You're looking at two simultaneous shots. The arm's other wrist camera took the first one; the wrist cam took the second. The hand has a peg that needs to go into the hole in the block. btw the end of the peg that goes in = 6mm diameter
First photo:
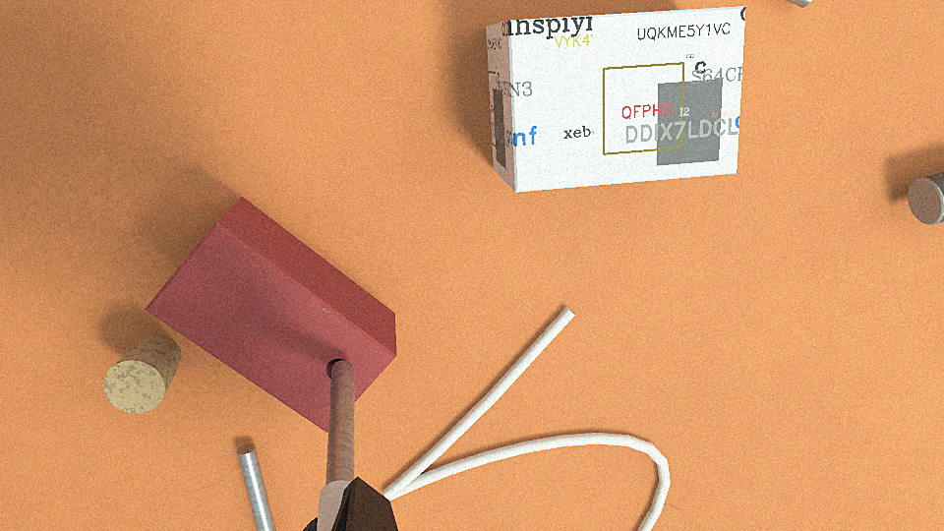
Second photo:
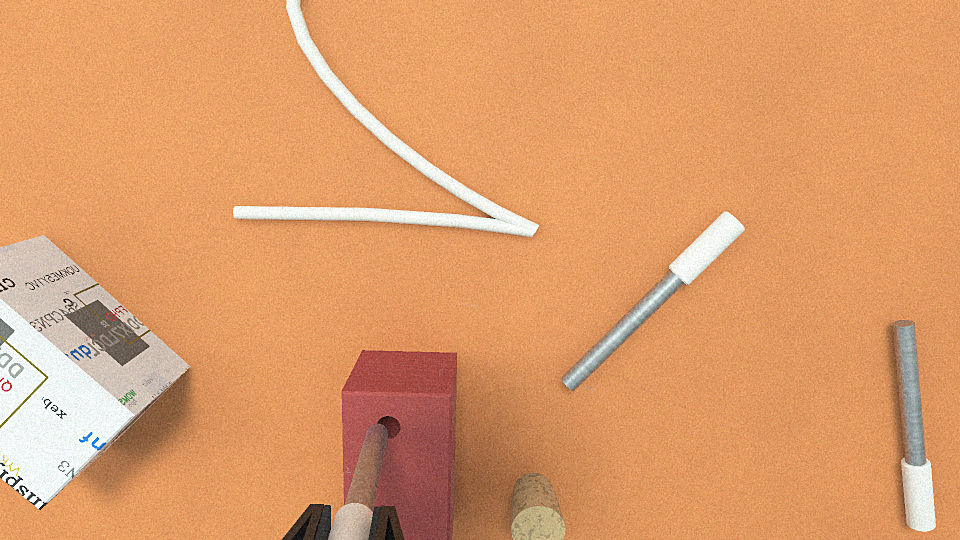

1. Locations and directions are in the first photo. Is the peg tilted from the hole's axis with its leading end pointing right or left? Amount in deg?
left, 3°

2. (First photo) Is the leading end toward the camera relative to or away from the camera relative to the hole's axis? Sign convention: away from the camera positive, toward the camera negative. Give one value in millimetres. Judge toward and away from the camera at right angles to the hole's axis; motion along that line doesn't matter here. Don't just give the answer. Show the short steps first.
The first photo: leading end at [342, 370], hole at [338, 369]
The second photo: leading end at [377, 434], hole at [388, 427]
Let g be the gap along the axis, d the offset away from the first photo's camera, and s the offset to the right in the first photo
s ≈ 1.2 mm
In the first photo it looks 0.0 mm out along the axis: 0.43 g + 0.9 d - 0.01 s = 0.0
In the second photo it looks 2.5 mm out along the axis: 0.45 g - 0.65 d - 0.61 s = 2.5
Solving: g = 4.3 mm, d = -2.0 mm
=> -2.0

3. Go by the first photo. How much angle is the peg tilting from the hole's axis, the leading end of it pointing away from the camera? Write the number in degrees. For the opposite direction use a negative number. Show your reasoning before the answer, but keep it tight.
If it were straight, the peg would be seen about 26° from end-on
It's seen about 32° from end-on
Its tail end leans 32 - 26 = 6° away from the camera, so its leading end points toward the camera
=> -6

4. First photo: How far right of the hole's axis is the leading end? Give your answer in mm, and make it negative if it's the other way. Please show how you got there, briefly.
Leading end at [342, 370], hole at [338, 369]
Gap along the axis ≈ 4.2 mm
Pushed straight in, it lands at [343, 363]
Its miss has a component of 4.6 px right
Scale that way ≈ 3.7 px/mm
Offset = 4.6 / 3.7 = 1.2 mm
=> 1.2
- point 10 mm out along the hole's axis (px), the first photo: [335, 386]
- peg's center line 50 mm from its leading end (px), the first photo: [339, 501]
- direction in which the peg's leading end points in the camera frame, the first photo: [-0.16, -0.39, 0.91]
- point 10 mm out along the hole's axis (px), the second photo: [383, 444]
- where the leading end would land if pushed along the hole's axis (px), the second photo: [379, 427]
